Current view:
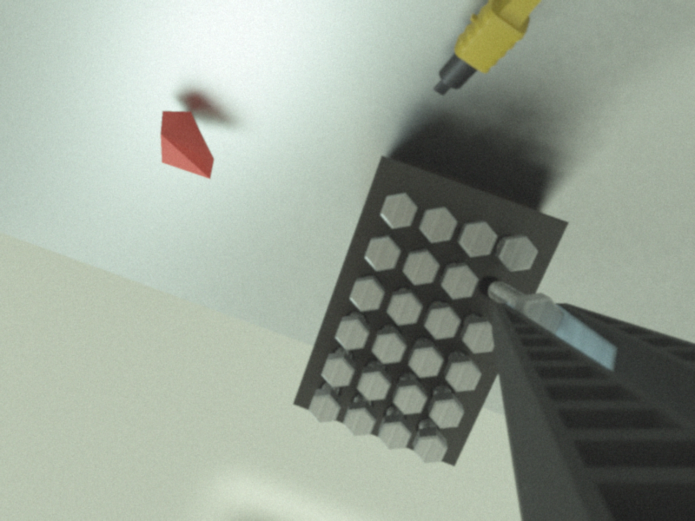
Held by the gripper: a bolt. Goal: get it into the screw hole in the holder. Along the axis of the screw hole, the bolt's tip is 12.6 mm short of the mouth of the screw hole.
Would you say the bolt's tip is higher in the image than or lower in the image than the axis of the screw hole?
Higher

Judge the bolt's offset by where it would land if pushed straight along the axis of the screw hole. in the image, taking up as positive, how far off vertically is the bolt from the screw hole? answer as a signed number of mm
+2 mm
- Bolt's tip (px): [497, 290]
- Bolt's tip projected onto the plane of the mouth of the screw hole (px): [490, 283]
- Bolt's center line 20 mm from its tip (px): [517, 303]
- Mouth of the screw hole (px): [490, 286]
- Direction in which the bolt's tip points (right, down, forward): [0.00, -0.16, 0.99]

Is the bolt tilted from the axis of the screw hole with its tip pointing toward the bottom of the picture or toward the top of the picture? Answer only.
Down
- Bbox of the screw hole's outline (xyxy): [479, 276, 501, 297]
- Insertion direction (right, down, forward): [0.11, -0.19, 0.98]

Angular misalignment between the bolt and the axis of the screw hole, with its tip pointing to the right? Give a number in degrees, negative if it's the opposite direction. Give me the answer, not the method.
-6.4
